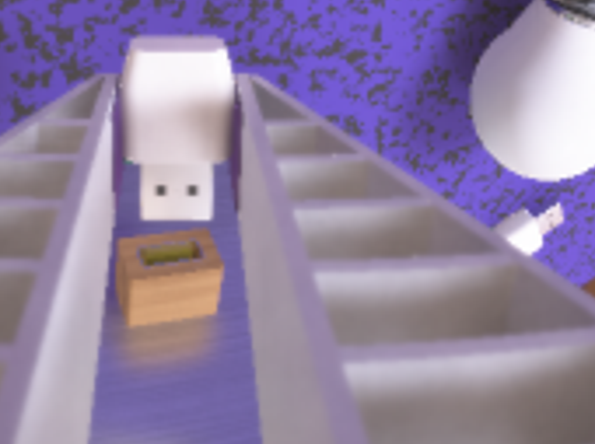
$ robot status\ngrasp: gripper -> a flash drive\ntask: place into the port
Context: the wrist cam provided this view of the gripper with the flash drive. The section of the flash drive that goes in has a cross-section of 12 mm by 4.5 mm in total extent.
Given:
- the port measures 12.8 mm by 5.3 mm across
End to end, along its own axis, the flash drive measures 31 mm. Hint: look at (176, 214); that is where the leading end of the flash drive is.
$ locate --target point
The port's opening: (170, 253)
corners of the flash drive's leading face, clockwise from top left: (142, 208), (210, 208), (211, 220), (140, 220)
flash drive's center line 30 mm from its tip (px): (177, 47)
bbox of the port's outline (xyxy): [137, 240, 203, 266]
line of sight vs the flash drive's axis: 62°
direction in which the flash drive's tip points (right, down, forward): [-0.01, 0.96, 0.28]
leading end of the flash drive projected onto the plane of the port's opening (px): (165, 313)

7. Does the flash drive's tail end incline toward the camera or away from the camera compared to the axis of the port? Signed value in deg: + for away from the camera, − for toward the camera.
13

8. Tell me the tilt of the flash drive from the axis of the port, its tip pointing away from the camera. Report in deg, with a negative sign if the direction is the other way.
-13

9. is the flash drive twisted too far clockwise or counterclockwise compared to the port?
clockwise

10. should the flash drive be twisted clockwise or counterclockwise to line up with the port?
counterclockwise

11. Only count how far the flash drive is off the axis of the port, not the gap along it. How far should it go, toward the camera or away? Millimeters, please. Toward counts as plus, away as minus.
-16.8 mm

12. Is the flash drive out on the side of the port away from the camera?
No

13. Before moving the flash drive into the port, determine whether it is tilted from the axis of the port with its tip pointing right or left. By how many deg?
right, 5°
